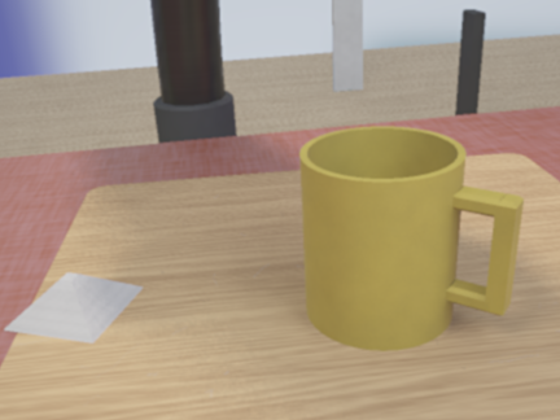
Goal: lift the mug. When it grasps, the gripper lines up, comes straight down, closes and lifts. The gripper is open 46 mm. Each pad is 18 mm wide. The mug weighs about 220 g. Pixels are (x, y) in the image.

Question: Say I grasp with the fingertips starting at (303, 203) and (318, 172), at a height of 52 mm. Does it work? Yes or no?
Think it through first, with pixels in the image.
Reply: Way in: a finger hits the mug at (308, 143).
Answer: No
